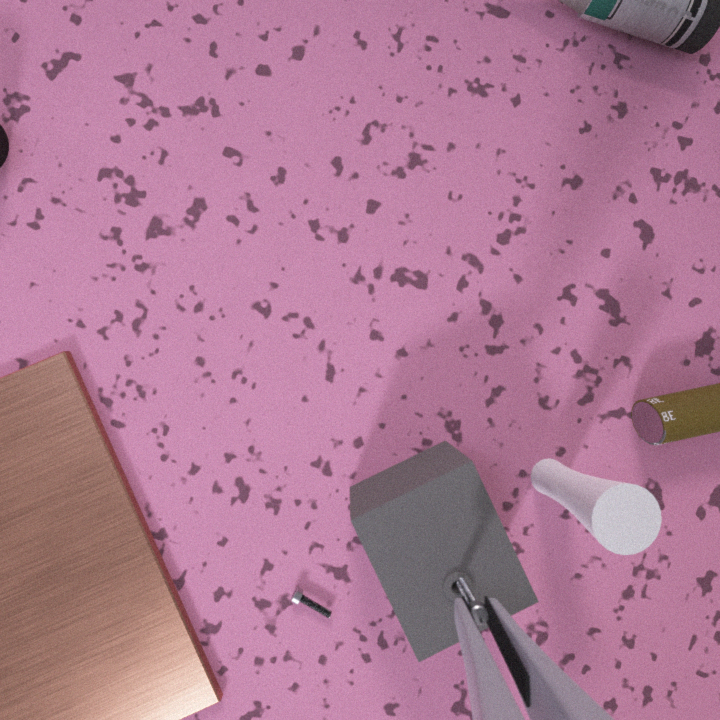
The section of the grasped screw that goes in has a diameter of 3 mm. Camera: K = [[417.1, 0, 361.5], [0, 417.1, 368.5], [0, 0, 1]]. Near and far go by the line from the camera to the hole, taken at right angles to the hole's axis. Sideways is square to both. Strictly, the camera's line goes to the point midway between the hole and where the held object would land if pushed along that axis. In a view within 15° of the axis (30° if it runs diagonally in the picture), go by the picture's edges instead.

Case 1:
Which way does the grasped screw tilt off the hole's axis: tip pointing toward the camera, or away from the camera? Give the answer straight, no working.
toward

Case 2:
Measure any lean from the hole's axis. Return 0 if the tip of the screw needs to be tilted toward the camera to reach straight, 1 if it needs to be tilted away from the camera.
1

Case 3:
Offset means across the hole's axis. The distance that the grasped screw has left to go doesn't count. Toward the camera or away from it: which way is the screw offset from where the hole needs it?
Toward

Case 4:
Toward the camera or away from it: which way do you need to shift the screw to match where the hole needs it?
Away

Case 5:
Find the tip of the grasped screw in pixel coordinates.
(461, 582)

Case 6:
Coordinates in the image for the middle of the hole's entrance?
(458, 587)

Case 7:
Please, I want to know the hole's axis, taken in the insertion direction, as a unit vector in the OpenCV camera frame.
[-0.04, -0.01, 1.00]

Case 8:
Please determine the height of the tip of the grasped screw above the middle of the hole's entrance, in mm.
1.4

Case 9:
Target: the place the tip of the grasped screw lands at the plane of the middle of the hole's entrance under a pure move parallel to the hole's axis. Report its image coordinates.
(459, 579)
